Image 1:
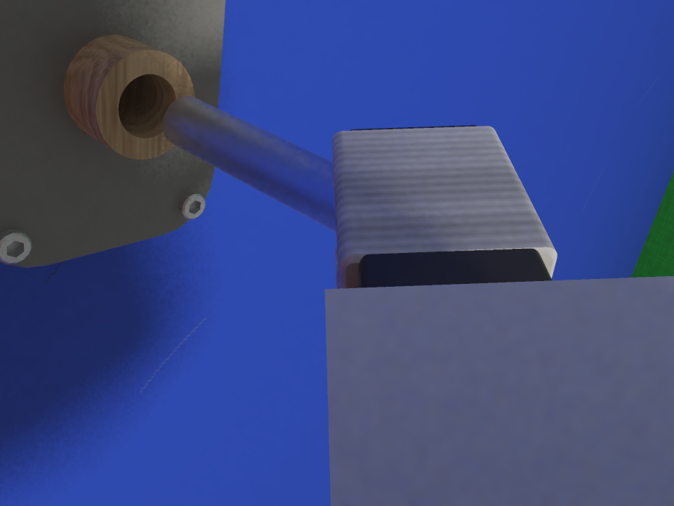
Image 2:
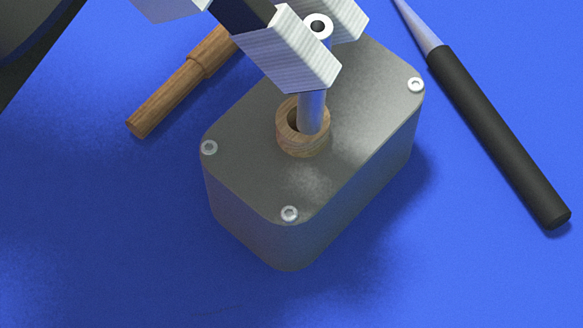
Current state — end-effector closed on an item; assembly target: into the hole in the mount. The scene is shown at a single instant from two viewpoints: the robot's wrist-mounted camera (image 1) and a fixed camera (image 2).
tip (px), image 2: (309, 123)
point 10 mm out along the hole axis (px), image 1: (188, 128)
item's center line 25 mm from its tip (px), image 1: (306, 182)
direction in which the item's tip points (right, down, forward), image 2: [-0.02, 0.42, 0.91]
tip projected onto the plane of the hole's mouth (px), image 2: (309, 129)
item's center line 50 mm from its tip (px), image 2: (317, 26)
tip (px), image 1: (184, 121)
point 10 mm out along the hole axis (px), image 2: (302, 100)
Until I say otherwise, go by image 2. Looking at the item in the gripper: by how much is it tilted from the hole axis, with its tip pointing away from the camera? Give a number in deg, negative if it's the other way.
+2
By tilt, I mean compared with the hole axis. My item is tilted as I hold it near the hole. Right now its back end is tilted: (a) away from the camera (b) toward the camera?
b
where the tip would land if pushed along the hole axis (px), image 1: (171, 114)
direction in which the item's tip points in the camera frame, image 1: [-0.75, -0.42, 0.52]
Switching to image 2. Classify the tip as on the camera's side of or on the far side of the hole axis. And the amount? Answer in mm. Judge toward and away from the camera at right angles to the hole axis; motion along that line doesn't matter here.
camera's side, 4 mm
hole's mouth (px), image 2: (302, 118)
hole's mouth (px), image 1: (148, 106)
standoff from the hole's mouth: 4 mm
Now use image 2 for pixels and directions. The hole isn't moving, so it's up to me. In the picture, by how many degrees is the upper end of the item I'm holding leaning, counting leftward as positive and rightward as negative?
-2°
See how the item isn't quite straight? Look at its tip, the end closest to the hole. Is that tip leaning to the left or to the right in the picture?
Left
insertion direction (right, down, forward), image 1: [-0.72, -0.42, 0.55]
